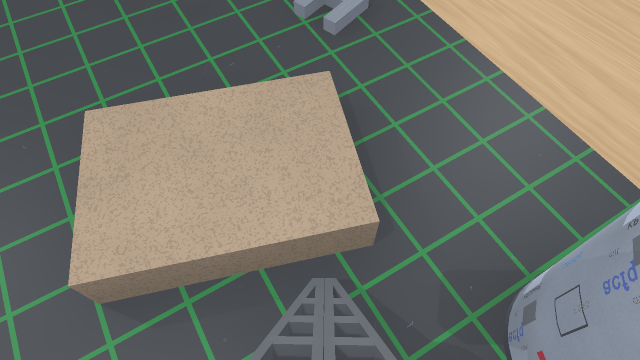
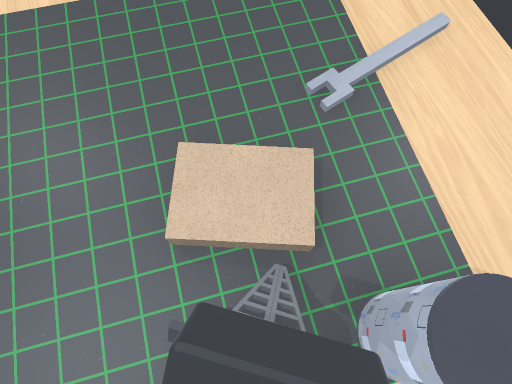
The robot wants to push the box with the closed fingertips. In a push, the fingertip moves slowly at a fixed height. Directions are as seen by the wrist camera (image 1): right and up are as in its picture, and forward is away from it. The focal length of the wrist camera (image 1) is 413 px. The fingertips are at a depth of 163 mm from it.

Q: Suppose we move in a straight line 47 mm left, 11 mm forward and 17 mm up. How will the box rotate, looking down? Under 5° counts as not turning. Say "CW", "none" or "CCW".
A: CW
